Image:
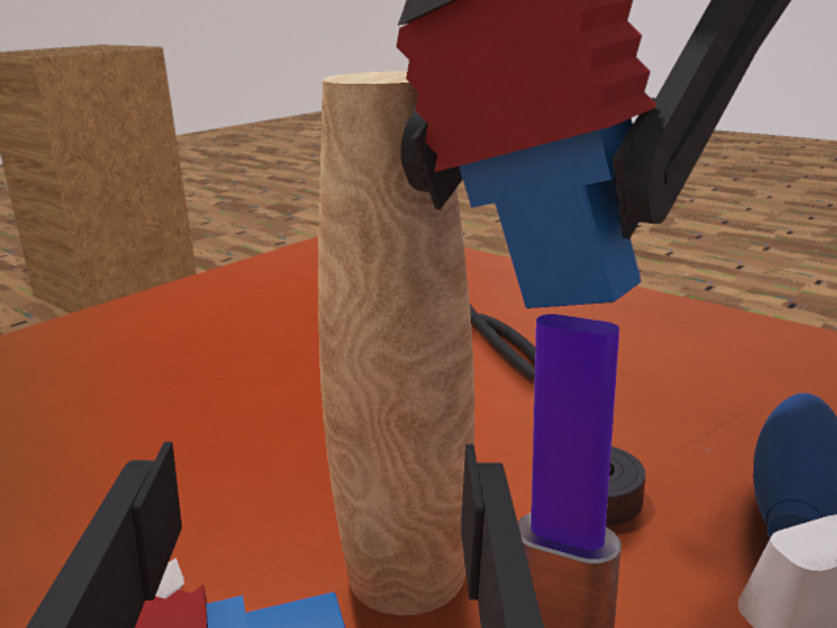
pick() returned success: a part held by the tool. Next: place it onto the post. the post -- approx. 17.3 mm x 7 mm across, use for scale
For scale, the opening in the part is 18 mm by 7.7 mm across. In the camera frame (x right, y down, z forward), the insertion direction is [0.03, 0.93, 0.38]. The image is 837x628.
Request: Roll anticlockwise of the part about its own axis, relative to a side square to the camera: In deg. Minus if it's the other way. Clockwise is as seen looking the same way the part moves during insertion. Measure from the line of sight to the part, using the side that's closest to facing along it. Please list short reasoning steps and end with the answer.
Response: Across its bottom, its midline runs from [539, 299] to [629, 292]
Square to the camera, that would run from [530, 309] to [635, 281]
So it's rolled about 36° clockwise
Final answer: -36
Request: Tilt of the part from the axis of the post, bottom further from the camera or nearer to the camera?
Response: Nearer
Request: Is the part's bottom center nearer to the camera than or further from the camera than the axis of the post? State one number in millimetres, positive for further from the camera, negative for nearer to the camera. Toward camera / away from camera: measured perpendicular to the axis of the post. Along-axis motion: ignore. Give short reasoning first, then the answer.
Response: Bottom at [582, 295], post at [577, 324]
Gap along the axis ≈ 4.9 mm
Pushed straight on, it lands at [581, 317]
Its miss has a component of 6.3 px further from the camera
Scale that way ≈ 1.86 px/mm
Offset = 6.3 / 1.86 = 3.4 mm
Final answer: 3.4
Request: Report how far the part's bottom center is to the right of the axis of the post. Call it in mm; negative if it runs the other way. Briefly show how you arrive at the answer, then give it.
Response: Bottom at [582, 295], post at [577, 324]
Gap along the axis ≈ 4.9 mm
Pushed straight on, it lands at [581, 317]
Its miss has a component of 3.6 px to the right
Scale that way ≈ 4.91 px/mm
Offset = 3.6 / 4.91 = 0.7 mm
Final answer: 0.7
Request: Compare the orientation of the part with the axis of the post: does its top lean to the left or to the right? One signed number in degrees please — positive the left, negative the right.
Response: 17
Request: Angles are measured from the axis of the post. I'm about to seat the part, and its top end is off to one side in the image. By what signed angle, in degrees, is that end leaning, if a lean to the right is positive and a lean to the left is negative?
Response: -17°
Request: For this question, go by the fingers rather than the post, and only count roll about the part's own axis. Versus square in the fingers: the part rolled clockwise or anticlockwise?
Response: Clockwise
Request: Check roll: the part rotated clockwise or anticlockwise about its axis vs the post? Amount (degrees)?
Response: Clockwise, 15 deg
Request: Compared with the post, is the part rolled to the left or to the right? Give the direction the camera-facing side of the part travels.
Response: Left
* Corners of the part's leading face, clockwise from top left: [524, 309], [554, 289], [643, 281], [614, 302]
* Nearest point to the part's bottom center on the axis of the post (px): [578, 301]
